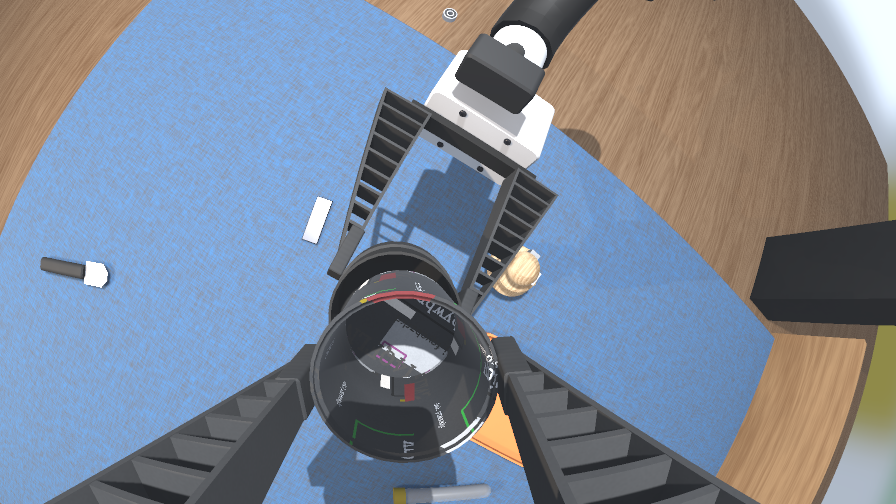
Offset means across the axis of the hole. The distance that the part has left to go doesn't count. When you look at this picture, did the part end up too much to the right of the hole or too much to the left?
right
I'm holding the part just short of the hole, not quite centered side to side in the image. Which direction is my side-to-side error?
Rightward.
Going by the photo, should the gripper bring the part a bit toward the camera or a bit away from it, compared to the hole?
A bit toward the camera, 2.2 mm.
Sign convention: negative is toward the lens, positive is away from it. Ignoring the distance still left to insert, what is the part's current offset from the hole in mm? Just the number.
2.2
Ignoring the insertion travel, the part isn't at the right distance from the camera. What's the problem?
It's too far from the camera.
